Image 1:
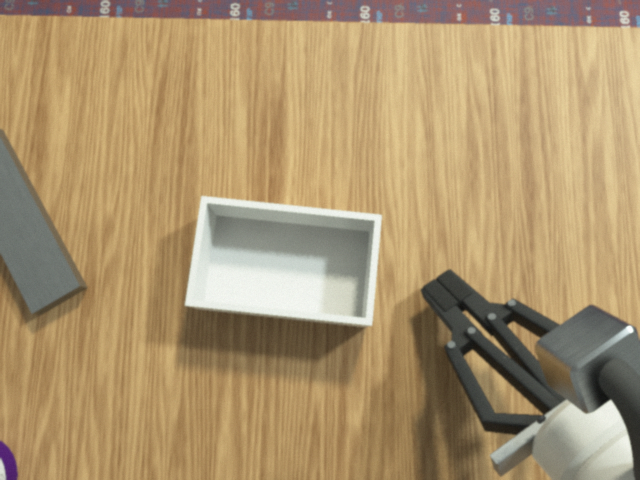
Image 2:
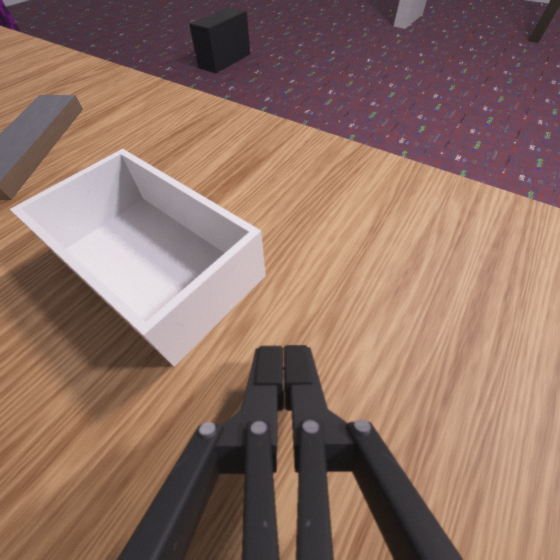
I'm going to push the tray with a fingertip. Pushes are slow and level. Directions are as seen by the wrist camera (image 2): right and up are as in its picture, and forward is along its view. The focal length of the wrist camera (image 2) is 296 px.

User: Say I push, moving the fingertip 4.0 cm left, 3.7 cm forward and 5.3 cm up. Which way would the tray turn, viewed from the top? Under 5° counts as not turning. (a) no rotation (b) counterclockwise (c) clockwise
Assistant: b

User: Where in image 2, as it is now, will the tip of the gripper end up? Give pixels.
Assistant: (213, 249)

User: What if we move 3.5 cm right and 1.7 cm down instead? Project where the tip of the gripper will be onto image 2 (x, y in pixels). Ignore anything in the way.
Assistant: (359, 396)

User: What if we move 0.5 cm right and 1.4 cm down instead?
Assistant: (294, 389)
